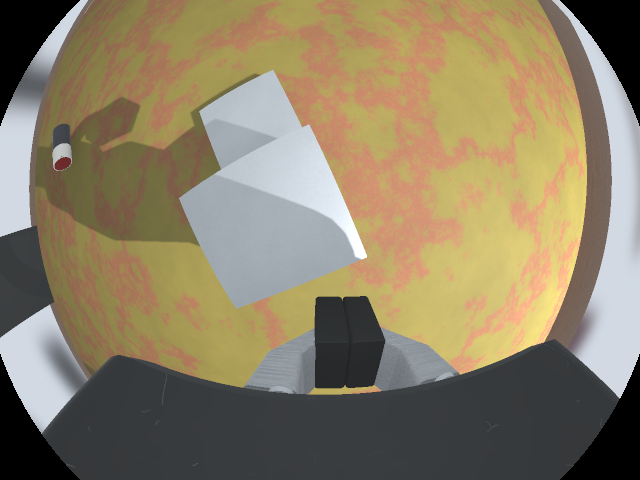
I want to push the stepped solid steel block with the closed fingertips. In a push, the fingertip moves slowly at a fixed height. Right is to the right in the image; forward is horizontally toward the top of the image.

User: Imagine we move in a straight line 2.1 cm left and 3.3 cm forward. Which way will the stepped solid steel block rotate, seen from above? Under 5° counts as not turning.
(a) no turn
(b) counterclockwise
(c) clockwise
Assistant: a

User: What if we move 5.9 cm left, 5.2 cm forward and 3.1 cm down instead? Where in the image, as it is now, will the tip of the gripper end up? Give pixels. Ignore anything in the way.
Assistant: (230, 201)

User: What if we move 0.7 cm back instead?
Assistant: (340, 332)

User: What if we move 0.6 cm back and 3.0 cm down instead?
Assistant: (336, 298)

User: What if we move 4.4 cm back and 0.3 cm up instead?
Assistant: (336, 384)
